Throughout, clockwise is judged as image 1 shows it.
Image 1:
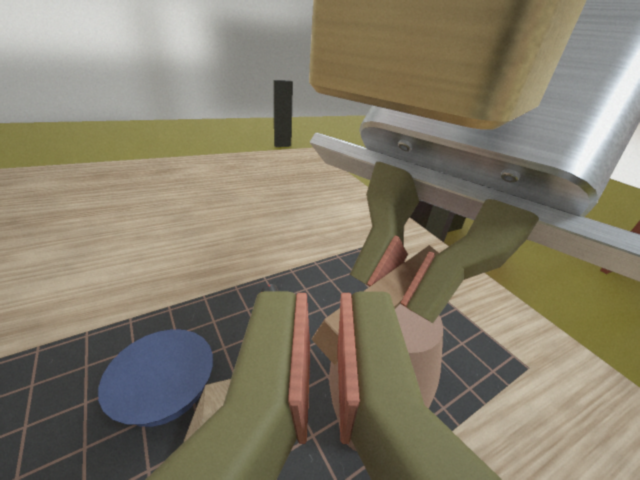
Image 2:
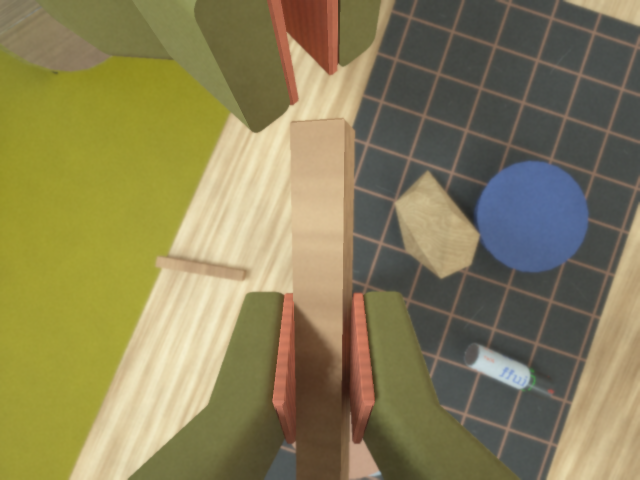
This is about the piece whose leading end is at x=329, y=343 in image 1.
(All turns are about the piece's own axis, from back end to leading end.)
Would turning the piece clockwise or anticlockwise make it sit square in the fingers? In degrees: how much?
16° anticlockwise

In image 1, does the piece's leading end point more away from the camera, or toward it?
toward
